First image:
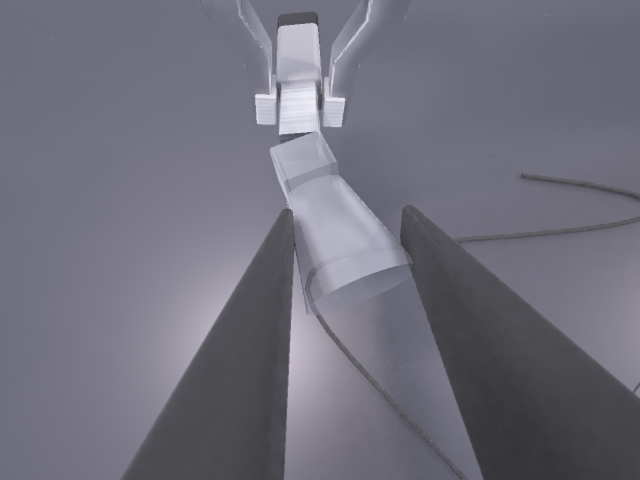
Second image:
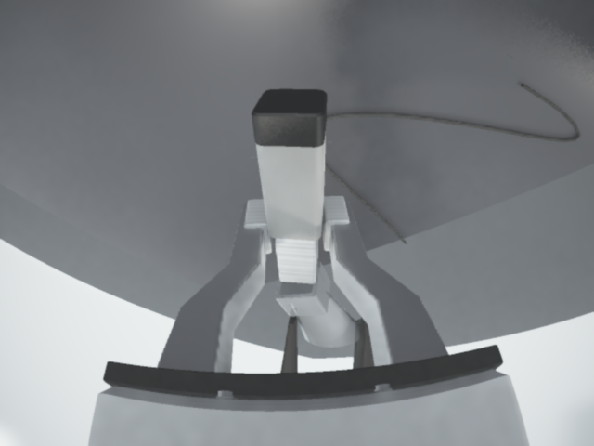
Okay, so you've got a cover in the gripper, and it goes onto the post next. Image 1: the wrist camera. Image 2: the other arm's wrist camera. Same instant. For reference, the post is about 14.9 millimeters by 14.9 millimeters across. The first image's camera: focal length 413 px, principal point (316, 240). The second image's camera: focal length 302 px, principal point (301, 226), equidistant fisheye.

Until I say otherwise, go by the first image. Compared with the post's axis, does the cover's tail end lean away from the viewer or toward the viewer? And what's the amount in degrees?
Toward, 3°
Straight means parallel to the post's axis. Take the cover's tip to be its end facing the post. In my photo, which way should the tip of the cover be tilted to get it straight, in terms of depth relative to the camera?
Toward the camera
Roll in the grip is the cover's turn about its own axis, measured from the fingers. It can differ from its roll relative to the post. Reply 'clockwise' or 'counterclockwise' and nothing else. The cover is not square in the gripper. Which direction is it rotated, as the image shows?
counterclockwise
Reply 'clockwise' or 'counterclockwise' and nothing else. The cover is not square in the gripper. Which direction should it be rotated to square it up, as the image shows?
clockwise
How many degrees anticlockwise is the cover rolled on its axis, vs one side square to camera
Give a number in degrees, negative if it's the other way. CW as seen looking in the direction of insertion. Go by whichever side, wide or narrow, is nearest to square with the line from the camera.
-9
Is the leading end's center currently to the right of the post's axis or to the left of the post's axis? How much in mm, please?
Left, 1 mm
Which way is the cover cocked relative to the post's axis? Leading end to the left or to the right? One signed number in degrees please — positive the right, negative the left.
-19
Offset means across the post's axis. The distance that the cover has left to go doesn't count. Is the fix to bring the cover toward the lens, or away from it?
Away from the lens, 1 mm.
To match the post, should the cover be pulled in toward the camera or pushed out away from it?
Pushed out
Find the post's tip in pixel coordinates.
(300, 147)
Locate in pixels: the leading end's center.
(298, 157)
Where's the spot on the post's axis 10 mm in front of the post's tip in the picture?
(301, 166)
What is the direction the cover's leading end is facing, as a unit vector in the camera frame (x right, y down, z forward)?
[-0.35, -0.78, 0.51]
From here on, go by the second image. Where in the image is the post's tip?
(299, 268)
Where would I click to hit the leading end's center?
(297, 279)
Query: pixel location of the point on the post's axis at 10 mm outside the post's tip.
(299, 281)
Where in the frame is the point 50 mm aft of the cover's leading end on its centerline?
(329, 327)
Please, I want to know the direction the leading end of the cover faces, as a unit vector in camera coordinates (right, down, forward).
[-0.35, -0.68, -0.64]
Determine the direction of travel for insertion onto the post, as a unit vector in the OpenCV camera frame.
[-0.02, -0.69, -0.72]
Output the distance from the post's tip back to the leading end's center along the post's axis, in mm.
6 mm
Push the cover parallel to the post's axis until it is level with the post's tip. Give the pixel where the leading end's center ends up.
(297, 271)
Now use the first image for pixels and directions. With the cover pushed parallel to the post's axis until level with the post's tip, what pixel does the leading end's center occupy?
(298, 144)
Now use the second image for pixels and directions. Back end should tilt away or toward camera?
away
